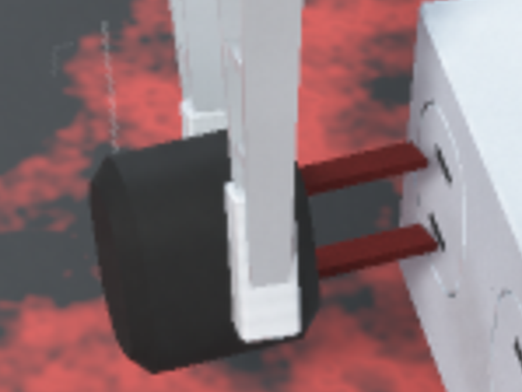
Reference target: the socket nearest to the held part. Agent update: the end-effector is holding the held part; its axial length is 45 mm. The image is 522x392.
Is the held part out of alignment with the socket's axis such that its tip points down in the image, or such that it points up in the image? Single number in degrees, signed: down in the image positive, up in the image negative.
-5

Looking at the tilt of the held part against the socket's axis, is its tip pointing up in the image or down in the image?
Up

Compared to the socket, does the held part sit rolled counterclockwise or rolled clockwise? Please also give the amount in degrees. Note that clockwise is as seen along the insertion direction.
Counterclockwise, 20 degrees

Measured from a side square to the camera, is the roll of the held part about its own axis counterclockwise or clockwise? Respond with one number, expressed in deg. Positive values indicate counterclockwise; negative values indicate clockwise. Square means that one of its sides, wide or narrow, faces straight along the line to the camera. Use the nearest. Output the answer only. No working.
-28

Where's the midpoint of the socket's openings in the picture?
[440, 199]

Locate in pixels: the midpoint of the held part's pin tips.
[426, 195]

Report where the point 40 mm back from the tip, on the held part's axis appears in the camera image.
[146, 261]

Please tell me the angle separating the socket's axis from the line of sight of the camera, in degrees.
76 degrees

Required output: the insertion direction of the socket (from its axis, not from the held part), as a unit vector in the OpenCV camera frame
[0.98, -0.12, 0.13]

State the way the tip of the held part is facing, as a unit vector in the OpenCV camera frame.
[0.96, -0.21, 0.16]

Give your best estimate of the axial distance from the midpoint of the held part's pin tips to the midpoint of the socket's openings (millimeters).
2.1 mm

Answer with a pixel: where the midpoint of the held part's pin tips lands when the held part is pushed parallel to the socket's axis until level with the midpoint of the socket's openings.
[440, 193]
